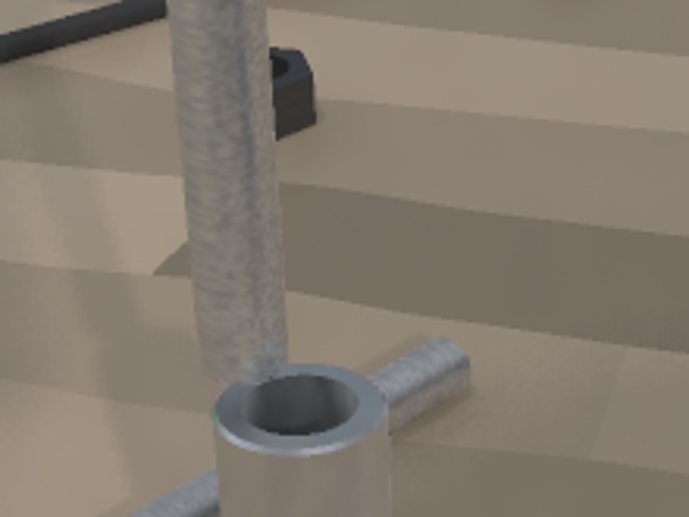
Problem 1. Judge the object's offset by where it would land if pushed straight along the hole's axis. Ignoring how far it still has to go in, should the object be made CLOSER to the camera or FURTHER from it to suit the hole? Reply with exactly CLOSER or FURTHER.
CLOSER
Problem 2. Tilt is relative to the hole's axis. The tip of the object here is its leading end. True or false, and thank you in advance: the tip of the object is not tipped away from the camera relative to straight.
False
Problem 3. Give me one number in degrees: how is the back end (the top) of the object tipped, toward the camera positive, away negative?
+3°
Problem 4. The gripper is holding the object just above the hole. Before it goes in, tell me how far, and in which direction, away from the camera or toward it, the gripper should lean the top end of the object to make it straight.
3 degrees, away from the camera
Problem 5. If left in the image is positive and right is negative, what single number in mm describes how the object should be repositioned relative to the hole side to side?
-4.2 mm
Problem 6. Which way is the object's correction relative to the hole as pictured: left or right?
Right
